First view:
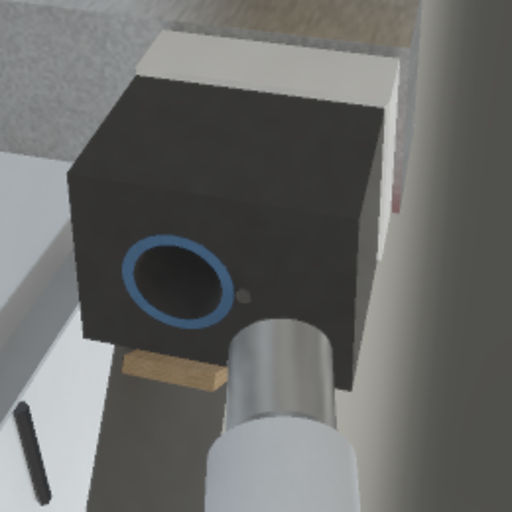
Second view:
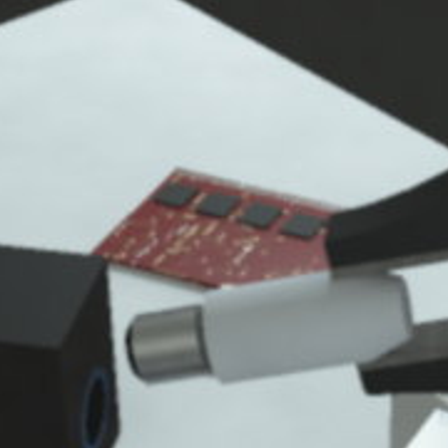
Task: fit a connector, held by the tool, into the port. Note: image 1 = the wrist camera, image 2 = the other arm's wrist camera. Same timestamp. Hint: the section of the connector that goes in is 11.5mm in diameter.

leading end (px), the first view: (279, 339)
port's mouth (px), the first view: (177, 282)
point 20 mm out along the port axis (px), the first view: (116, 417)
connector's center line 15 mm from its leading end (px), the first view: (281, 472)
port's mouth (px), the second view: (95, 411)
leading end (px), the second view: (133, 351)
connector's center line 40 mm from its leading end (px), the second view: (377, 311)
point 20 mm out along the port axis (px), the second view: (211, 426)
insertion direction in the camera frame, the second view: [-0.97, -0.14, 0.19]
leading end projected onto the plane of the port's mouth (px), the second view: (83, 345)
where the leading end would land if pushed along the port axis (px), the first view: (295, 286)
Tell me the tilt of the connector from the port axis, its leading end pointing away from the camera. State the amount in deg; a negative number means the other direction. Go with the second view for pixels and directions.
3
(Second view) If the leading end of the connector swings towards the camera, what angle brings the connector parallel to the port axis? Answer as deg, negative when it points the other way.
3
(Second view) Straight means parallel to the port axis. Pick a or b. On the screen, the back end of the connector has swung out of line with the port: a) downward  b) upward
b
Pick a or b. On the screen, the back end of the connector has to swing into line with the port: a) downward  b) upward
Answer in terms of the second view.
a
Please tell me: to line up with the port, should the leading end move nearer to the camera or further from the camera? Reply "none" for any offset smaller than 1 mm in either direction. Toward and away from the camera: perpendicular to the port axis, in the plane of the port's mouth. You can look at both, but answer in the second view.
further
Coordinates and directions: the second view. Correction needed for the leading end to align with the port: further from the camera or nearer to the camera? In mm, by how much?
further, 11.2 mm
